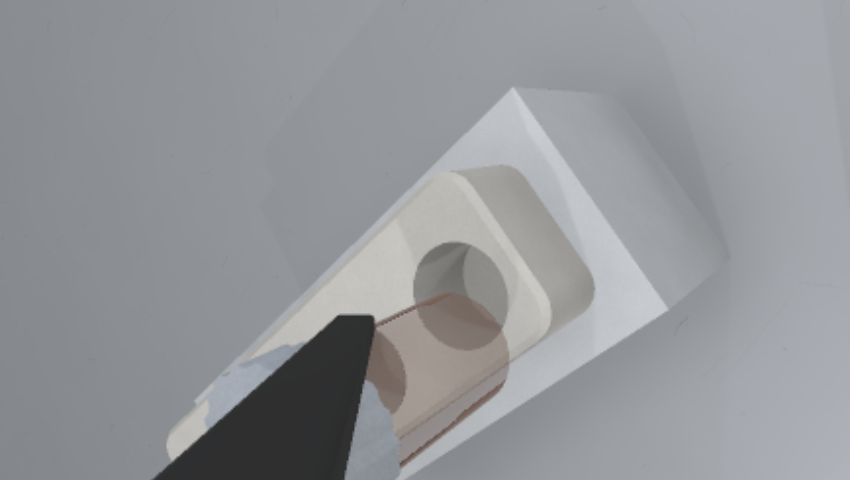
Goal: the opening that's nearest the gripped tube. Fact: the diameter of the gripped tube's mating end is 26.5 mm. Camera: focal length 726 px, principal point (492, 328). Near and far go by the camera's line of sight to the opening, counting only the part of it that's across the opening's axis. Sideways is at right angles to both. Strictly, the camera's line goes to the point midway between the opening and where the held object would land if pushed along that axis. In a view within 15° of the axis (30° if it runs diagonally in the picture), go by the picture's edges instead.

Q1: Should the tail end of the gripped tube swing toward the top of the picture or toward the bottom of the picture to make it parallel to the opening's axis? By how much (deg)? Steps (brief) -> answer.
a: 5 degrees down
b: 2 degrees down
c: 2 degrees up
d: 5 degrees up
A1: Leading end at (459, 348)
30 mm back along its center line: (377, 399)
If it were straight, that would be at (378, 391)
The difference has a component of 6.8 px toward the bottom of the picture
At about 5.24 px/mm, that's 6.8 / 5.24 = 1.3 mm
Its tail end leans asin(1.3 / 30) = 2° that way, so its leading end points toward the top of the picture
Final answer: c

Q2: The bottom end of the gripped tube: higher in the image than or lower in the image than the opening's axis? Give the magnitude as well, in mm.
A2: 11.0 mm lower

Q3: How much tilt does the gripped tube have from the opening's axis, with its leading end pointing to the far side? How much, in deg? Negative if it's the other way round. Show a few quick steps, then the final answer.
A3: If it were straight, the gripped tube would be seen about 35° from end-on
It's seen about 38° from end-on
Its tail end leans 38 - 35 = 3° to the far side, so its leading end points to the near side
Final answer: -3

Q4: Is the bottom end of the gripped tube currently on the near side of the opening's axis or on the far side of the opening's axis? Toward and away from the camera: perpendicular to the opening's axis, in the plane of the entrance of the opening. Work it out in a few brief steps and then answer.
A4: Leading end at (459, 348), opening at (459, 297)
Gap along the axis ≈ 14.6 mm
Pushed straight in, it lands at (490, 332)
Its miss has a component of 13.6 px to the near side
Scale that way ≈ 3.44 px/mm
Offset = 13.6 / 3.44 = 4.0 mm
Final answer: near side
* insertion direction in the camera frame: [0.48, -0.25, 0.84]
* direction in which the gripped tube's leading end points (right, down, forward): [0.48, -0.30, 0.82]
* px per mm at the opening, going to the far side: 3.4
